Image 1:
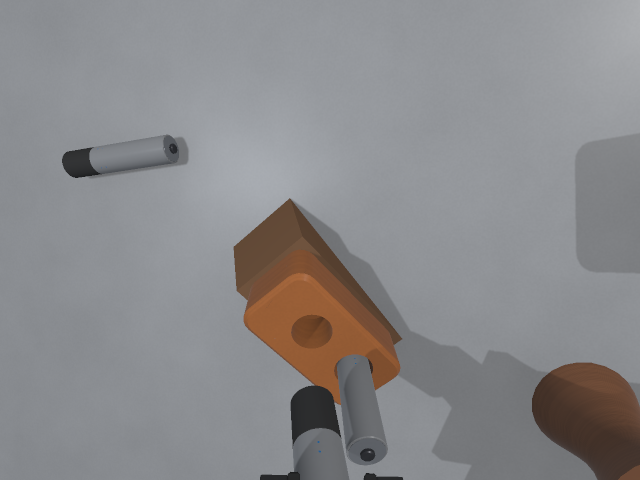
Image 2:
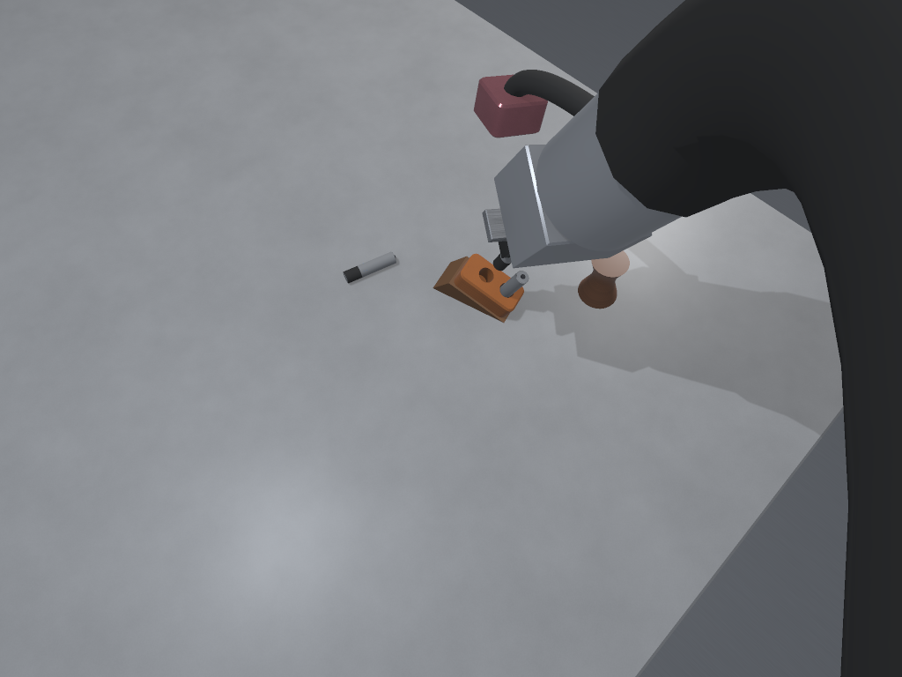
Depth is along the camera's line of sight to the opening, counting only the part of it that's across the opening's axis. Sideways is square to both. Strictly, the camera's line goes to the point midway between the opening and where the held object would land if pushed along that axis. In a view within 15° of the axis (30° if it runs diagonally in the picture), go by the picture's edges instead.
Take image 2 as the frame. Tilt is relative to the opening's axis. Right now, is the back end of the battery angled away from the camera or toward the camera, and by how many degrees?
Away from the camera, 5 degrees
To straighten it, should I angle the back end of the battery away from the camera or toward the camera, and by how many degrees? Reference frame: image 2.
Toward the camera, 5 degrees
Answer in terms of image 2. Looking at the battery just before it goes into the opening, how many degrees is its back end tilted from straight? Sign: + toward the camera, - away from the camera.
-5°
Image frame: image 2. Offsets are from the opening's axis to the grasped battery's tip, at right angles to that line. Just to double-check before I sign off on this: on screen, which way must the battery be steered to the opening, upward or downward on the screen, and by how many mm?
Upward, 1.1 mm
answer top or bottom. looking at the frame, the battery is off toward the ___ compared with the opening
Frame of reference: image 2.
bottom
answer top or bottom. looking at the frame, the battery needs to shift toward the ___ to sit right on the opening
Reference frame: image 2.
top
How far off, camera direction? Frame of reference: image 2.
1.1 mm too close to the camera.
